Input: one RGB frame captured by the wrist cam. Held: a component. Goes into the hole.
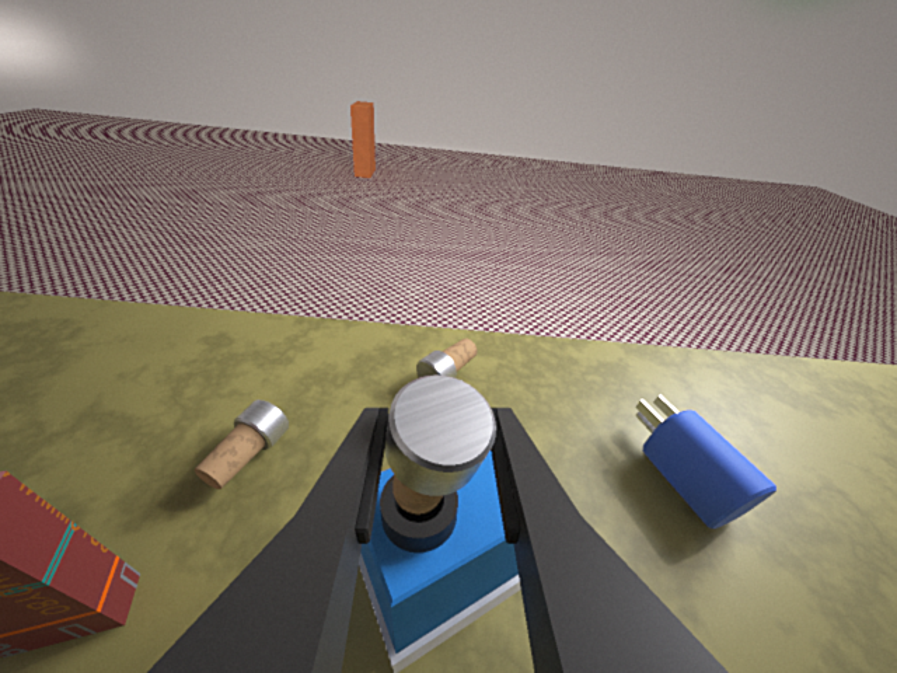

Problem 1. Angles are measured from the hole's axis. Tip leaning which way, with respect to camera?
Away from the camera.

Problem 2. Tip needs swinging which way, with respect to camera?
Toward the camera.

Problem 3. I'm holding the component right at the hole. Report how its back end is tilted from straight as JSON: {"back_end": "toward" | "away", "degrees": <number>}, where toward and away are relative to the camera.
{"back_end": "toward", "degrees": 14}

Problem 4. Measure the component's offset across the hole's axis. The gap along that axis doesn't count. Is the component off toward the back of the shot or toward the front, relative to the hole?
Toward the front

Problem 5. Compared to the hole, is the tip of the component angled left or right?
Left.

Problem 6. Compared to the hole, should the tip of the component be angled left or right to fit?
Right.
